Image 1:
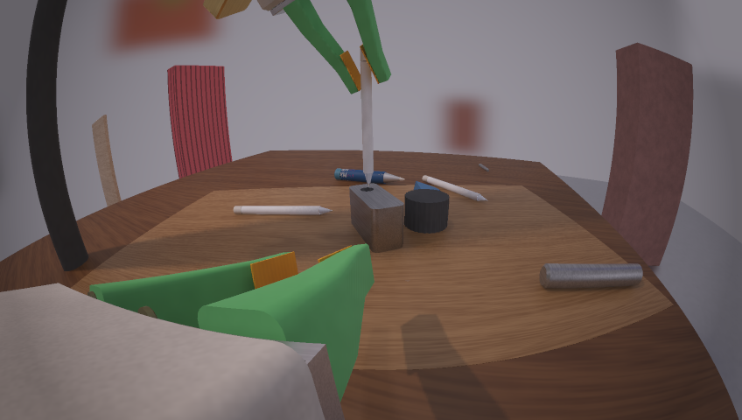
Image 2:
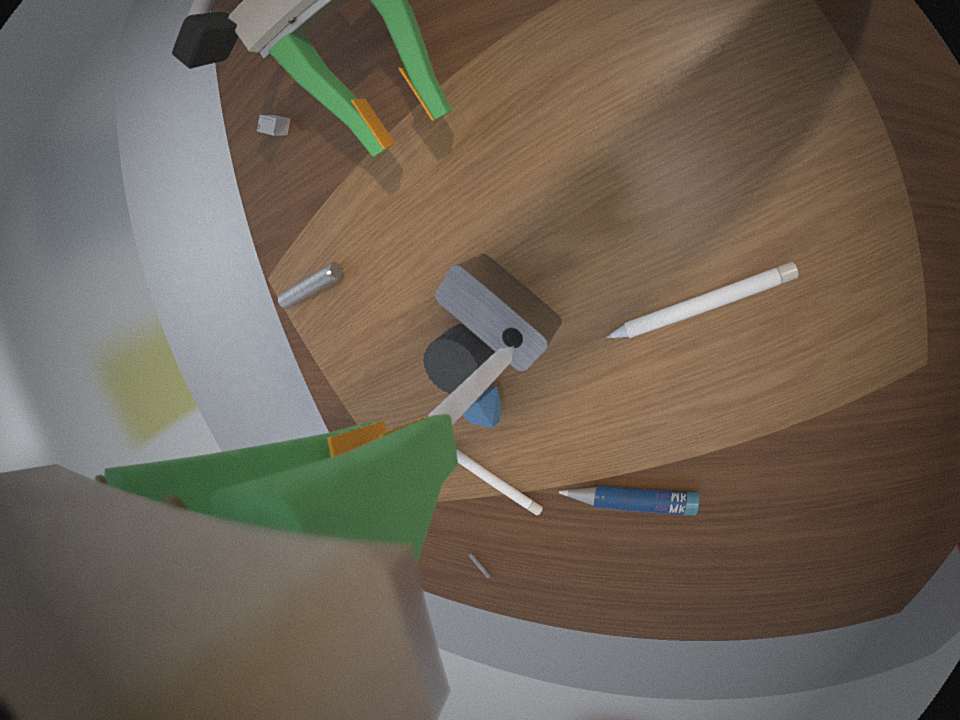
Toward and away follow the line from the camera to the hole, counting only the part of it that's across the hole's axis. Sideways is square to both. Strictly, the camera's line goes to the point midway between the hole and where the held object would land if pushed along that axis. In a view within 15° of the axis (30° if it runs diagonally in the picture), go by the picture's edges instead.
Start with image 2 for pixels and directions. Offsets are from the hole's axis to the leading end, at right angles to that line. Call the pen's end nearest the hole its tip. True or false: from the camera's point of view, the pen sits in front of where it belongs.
False
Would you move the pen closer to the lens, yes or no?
Yes
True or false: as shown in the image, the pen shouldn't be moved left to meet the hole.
False
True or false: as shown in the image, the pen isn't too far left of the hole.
True
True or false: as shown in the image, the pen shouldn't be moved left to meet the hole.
False
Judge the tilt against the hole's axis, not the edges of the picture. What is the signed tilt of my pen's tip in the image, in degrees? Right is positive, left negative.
3°
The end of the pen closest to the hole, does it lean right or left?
It leans right.
